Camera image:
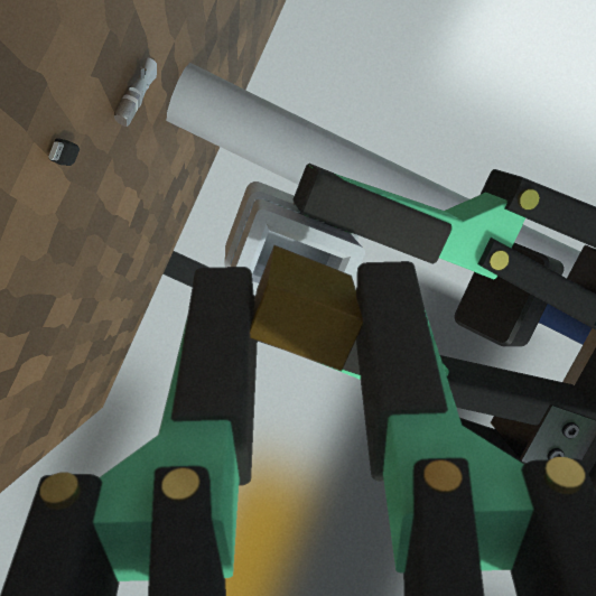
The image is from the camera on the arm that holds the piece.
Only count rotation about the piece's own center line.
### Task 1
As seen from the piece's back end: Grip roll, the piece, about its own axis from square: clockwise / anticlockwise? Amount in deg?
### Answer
Clockwise, 24°
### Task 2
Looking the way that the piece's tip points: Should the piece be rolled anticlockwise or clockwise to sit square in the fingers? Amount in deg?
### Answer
Anticlockwise, 24°
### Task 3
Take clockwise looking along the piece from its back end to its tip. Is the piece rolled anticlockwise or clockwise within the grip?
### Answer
Clockwise
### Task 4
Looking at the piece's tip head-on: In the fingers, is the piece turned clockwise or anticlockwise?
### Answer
Anticlockwise
